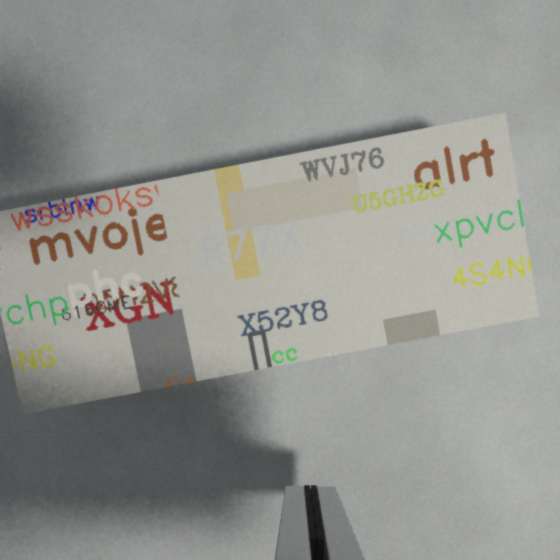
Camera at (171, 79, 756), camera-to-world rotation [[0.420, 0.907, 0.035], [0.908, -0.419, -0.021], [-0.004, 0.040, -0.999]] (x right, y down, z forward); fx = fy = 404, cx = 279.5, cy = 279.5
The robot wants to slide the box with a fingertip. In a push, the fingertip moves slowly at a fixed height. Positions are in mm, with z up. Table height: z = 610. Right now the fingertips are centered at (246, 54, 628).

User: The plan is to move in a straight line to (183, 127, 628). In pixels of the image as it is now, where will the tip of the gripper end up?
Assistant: (437, 233)

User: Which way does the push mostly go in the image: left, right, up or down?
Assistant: up

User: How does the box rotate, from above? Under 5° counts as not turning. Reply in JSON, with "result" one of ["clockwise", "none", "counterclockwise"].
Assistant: {"result": "counterclockwise"}
